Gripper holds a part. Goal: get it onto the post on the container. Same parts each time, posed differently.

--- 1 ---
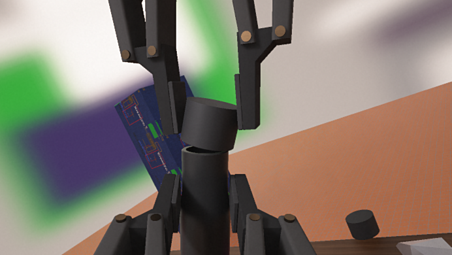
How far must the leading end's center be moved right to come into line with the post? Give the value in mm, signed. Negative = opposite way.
-1
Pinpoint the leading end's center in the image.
(207, 142)
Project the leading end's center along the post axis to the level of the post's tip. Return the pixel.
(207, 148)
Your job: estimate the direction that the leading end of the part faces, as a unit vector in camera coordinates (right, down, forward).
[-0.18, 0.93, 0.32]

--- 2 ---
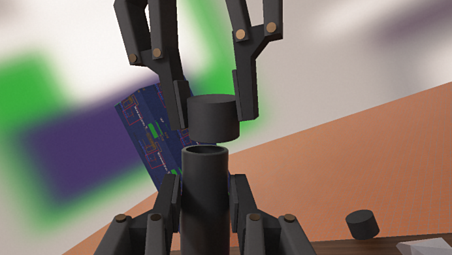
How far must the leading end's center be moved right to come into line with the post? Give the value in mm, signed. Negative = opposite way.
-5
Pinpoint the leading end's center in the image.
(214, 135)
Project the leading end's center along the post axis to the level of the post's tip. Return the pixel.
(214, 143)
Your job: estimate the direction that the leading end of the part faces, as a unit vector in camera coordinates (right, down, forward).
[0.04, 0.93, 0.38]

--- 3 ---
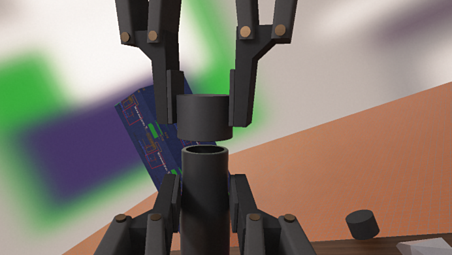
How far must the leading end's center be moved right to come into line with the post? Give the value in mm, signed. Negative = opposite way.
0
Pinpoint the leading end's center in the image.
(205, 136)
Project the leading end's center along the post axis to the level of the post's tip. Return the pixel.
(205, 149)
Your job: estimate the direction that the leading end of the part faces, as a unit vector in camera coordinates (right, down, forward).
[0.00, 0.96, 0.26]

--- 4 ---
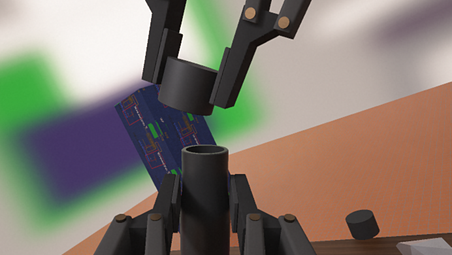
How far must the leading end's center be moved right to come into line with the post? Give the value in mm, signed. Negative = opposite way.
11
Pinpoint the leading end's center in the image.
(185, 106)
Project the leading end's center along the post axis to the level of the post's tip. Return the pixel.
(185, 147)
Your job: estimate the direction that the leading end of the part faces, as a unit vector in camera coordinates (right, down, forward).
[-0.28, 0.90, 0.34]
